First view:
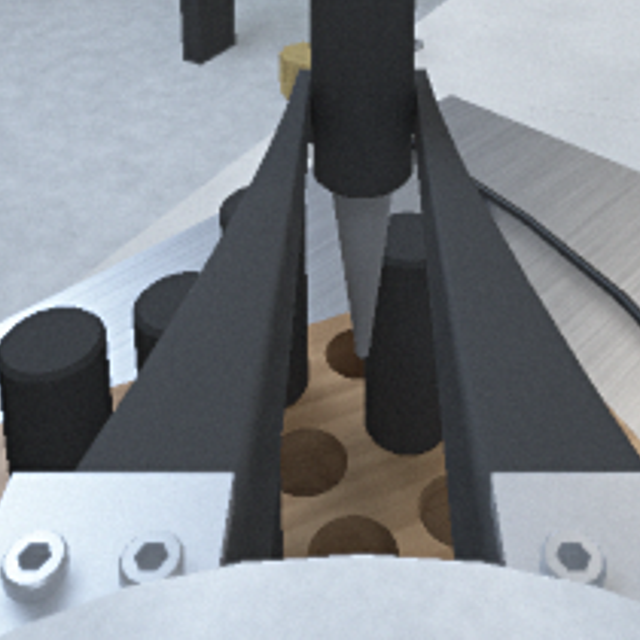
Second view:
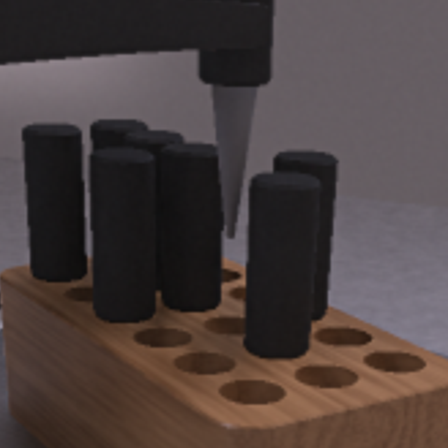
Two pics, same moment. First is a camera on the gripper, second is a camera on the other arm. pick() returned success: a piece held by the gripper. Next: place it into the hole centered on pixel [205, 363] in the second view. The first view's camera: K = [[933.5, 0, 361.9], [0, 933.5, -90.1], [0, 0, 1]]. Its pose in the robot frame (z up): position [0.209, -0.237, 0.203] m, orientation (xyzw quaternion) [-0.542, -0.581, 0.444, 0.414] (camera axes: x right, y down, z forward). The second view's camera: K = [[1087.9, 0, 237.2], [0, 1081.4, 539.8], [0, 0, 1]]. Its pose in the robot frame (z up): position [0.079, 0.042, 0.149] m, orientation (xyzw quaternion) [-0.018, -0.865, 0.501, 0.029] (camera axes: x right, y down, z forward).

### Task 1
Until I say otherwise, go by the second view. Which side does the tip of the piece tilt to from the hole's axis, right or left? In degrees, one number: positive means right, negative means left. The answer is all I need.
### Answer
0

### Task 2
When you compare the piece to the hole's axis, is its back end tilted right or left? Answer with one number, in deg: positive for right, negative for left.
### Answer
0

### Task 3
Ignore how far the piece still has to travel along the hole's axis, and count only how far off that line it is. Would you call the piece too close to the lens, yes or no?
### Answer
No

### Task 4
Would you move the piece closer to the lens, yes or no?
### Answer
Yes
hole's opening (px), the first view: [462, 509]
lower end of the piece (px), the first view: [362, 353]
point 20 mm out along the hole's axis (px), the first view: [465, 422]
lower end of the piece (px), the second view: [230, 237]
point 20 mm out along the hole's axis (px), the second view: [206, 288]
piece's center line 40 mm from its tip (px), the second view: [234, 74]
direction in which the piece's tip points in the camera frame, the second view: [-0.03, 0.87, 0.50]
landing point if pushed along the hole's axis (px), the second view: [227, 338]
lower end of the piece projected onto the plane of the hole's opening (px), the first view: [362, 472]

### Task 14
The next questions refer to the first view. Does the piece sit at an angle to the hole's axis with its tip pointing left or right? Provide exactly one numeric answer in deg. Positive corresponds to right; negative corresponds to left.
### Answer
0
